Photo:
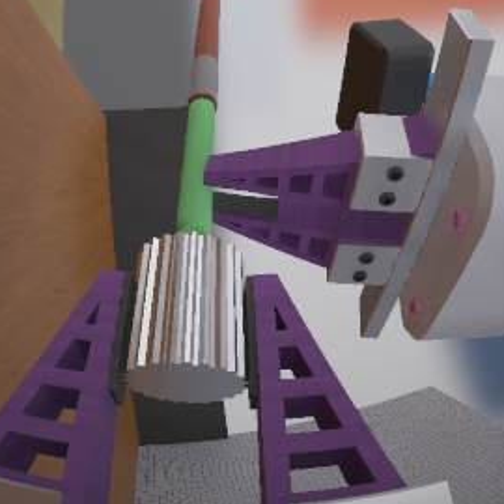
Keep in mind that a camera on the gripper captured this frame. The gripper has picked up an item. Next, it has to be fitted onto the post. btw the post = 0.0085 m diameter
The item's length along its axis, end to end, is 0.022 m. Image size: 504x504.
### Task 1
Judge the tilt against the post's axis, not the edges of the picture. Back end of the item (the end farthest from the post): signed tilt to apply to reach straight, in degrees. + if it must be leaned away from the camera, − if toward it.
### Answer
-4°

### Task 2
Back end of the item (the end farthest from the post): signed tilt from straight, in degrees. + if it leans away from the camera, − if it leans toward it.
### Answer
4°

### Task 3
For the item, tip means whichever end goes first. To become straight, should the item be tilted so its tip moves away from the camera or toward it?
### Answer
It should be tilted so its tip moves away from the camera.

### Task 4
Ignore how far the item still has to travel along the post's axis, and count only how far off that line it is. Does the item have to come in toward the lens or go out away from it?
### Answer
out
